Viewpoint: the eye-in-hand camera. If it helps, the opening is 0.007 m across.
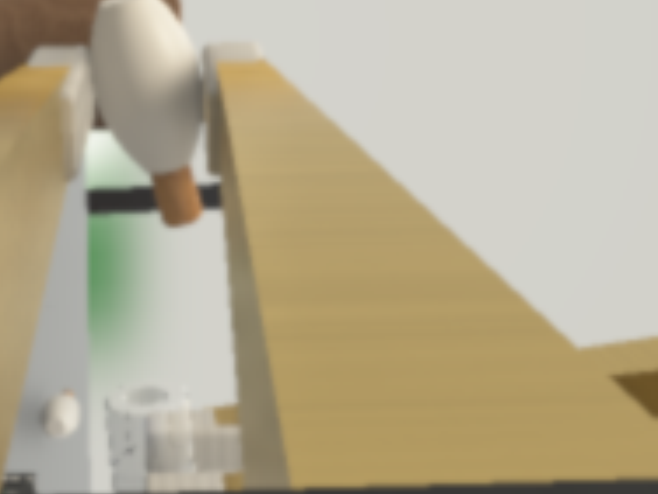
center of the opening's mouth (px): (146, 396)
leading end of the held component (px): (182, 218)
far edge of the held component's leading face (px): (181, 211)
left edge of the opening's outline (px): (125, 398)
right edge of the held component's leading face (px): (203, 213)
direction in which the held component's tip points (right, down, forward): [0.23, 0.95, 0.21]
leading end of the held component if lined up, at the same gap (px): (130, 216)
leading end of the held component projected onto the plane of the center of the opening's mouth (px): (197, 402)

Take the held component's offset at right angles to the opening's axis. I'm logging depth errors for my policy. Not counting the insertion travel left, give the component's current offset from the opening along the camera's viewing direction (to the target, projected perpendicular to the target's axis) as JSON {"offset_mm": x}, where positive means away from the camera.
{"offset_mm": -4.5}

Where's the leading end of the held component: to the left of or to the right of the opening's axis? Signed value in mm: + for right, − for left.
8.2

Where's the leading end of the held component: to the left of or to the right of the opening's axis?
right

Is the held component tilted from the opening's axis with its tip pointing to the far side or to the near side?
far side

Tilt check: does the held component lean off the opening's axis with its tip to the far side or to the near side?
far side
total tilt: 12 degrees
